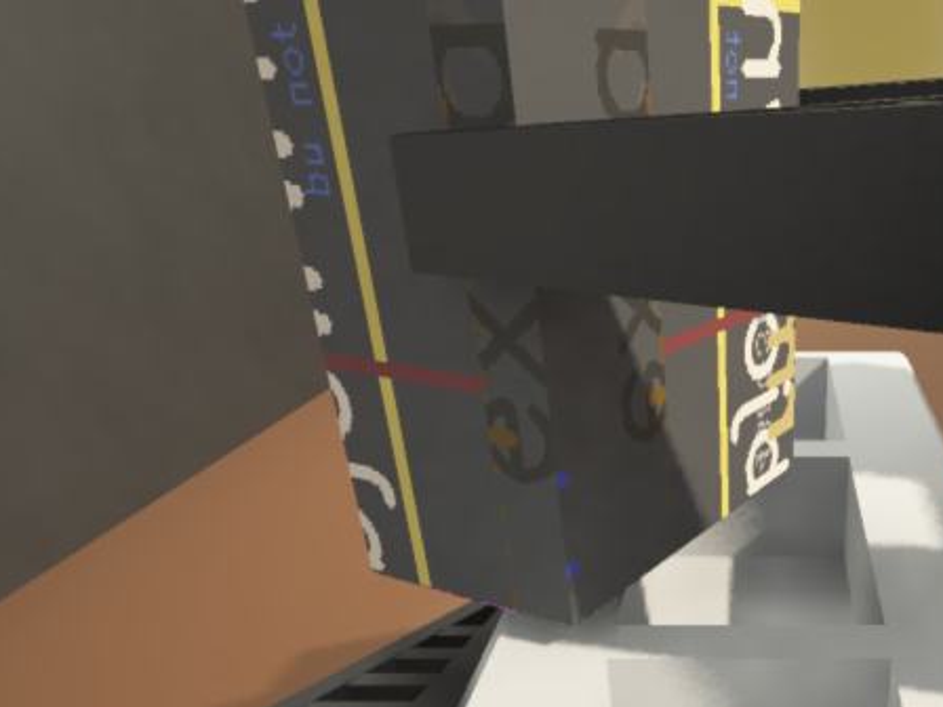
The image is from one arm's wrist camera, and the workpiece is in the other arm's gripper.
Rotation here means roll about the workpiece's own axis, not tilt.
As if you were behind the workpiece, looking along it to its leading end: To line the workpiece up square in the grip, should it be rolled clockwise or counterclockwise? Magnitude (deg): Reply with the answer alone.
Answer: 27° counterclockwise

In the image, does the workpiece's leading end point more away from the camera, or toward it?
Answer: away

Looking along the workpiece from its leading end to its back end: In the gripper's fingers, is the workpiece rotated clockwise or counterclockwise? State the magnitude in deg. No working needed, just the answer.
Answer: 27° counterclockwise
